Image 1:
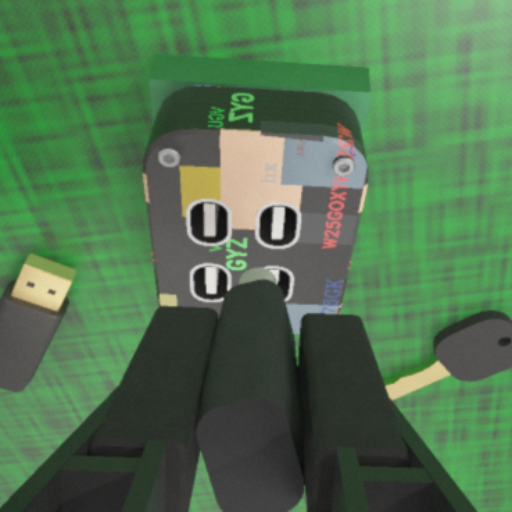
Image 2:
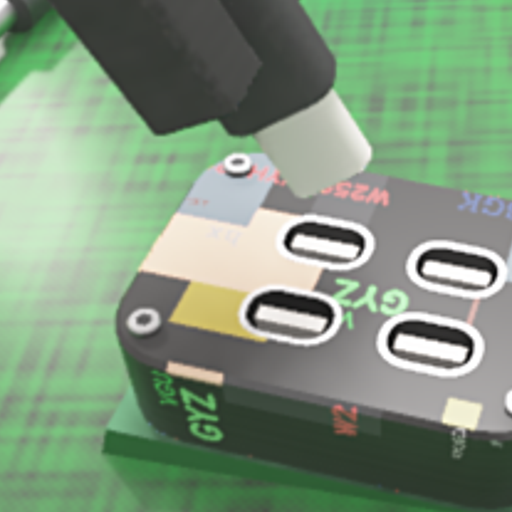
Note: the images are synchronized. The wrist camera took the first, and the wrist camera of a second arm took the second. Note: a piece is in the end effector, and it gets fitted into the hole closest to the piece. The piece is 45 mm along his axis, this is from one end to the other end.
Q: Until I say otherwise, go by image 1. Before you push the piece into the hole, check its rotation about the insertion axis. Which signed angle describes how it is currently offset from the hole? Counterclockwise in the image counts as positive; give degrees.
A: +18°
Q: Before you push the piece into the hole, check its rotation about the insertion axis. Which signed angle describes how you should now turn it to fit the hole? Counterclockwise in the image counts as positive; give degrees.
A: -18°
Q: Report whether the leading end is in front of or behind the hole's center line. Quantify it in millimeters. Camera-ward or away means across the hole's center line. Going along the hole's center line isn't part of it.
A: 2.8 mm behind
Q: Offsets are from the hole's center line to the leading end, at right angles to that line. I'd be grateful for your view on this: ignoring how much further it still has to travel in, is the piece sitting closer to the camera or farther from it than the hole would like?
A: farther
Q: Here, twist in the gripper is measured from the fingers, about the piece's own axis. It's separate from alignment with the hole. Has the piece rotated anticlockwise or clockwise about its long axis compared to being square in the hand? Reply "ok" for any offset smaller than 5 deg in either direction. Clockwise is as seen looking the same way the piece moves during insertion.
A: anticlockwise
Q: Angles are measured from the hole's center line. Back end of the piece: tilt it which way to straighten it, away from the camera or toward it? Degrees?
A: Away from the camera, 29°
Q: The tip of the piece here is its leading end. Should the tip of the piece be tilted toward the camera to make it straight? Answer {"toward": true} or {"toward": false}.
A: {"toward": true}
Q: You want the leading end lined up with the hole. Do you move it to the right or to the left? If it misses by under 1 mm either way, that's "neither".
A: right
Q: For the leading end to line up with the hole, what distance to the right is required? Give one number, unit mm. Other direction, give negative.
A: 3.1
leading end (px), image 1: (261, 295)
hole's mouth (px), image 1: (278, 226)
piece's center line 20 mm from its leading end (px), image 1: (257, 347)
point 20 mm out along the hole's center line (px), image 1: (277, 306)
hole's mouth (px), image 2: (324, 242)
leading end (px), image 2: (332, 172)
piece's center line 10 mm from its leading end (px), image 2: (289, 108)
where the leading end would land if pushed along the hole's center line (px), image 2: (338, 261)
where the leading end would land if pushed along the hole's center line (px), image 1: (262, 235)
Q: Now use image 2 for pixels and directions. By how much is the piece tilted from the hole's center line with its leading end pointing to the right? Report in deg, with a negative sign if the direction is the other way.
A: 27
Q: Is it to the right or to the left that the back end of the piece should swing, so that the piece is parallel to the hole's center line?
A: right
